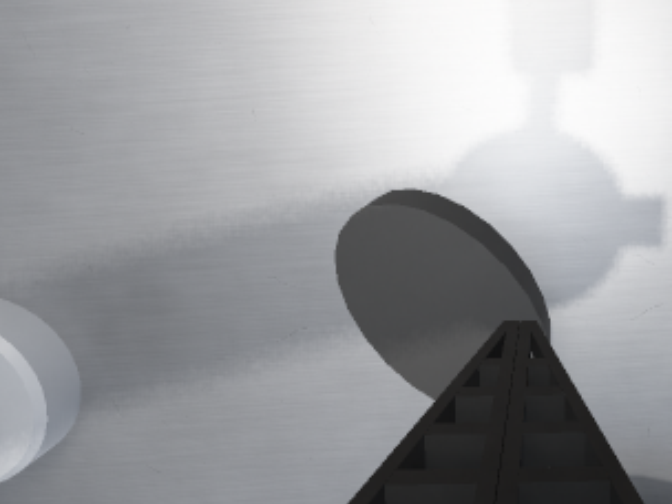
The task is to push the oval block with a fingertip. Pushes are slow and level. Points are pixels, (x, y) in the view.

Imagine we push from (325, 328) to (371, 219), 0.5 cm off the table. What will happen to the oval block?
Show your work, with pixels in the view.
In the view, it goes mostly up.
The center of mass is at (452, 301). Projected to the push's height, it's at (455, 293).
The push's line passes left of the center of mass.
Pushing up, left of the center of mass, turns it clockwise.
Answer: It slides, and turns clockwise by about 20° (seen from above).
